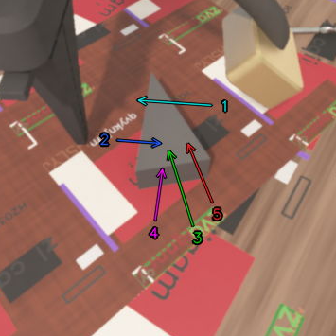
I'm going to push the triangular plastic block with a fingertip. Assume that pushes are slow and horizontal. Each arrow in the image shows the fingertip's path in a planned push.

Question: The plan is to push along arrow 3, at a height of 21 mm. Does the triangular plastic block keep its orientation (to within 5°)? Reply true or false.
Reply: true
